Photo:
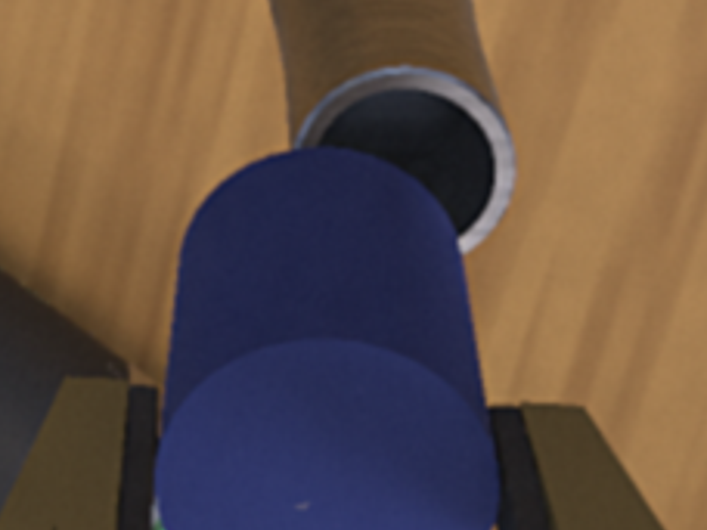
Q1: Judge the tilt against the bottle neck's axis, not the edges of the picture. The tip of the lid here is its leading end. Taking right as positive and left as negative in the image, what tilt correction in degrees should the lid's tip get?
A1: -1.9°
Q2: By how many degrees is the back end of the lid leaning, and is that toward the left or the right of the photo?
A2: 1.9°, toward the left.
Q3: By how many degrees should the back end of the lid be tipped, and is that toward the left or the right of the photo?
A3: 1.9°, toward the right.
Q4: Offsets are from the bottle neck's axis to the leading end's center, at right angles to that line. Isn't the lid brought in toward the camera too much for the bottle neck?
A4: No
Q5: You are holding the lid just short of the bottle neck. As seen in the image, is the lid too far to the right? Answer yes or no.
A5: No
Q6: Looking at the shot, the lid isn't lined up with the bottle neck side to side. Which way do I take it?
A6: Right
